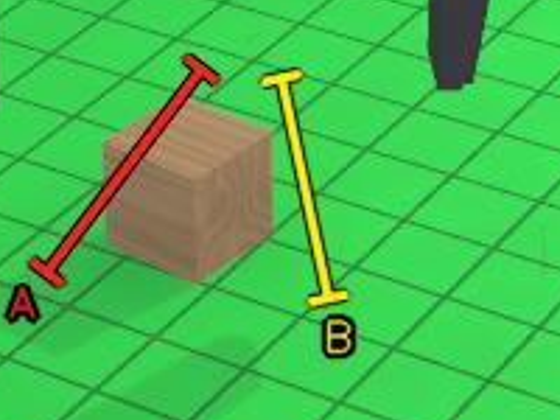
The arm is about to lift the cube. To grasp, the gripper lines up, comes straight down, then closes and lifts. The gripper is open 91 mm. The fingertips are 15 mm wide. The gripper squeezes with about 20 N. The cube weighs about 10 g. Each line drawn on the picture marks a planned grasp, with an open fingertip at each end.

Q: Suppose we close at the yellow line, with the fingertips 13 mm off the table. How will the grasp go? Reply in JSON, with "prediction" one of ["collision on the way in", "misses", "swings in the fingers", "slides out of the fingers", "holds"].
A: {"prediction": "slides out of the fingers"}
